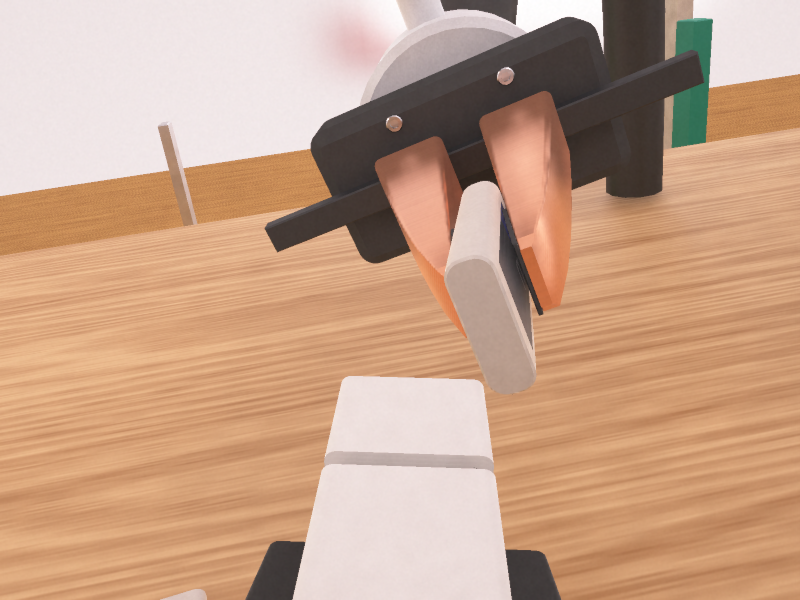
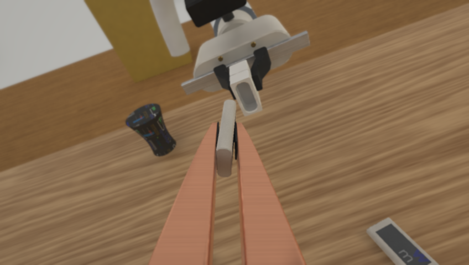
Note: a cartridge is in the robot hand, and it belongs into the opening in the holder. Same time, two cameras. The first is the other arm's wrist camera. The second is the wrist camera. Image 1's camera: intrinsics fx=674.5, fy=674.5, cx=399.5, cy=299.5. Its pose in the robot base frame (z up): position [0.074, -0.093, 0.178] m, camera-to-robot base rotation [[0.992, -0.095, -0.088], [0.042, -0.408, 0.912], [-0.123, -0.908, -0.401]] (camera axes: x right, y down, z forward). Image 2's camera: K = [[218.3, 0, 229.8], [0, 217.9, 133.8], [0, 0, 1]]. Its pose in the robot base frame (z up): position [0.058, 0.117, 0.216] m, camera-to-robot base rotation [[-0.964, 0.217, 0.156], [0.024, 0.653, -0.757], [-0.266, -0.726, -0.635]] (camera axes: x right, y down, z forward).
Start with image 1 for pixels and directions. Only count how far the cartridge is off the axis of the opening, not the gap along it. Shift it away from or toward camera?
Away

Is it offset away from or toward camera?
Toward

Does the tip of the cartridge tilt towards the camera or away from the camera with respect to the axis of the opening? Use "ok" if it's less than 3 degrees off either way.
ok

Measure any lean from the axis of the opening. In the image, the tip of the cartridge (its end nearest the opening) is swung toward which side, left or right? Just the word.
left

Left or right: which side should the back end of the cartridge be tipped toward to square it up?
Left

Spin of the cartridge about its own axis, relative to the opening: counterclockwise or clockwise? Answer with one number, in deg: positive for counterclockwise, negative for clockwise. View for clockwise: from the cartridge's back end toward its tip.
-24

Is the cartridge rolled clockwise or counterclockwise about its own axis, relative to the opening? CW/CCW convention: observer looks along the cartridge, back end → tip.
Clockwise

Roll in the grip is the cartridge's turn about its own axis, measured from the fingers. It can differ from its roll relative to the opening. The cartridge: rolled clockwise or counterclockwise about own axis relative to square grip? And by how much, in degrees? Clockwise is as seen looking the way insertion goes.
0 degrees

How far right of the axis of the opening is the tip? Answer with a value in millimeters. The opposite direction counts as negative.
12.0

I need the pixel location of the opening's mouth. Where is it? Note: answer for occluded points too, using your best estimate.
[410, 491]

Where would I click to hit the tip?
[491, 329]

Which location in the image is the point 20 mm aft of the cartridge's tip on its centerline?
[493, 278]

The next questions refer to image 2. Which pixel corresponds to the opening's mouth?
[246, 98]

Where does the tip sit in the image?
[230, 114]

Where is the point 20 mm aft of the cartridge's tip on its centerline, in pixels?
[227, 134]

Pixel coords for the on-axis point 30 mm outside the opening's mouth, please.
[250, 121]

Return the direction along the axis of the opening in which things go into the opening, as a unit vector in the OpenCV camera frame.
[-0.02, -0.65, 0.76]

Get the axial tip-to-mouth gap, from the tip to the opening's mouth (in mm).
26.5 mm

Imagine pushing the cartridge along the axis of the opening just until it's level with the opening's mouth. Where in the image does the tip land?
[229, 94]

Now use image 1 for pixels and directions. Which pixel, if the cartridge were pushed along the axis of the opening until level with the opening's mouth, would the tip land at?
[510, 435]

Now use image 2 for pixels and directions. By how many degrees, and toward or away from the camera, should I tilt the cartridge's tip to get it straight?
2 degrees, away from the camera.

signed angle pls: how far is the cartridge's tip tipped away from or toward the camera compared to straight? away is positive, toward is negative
-2°
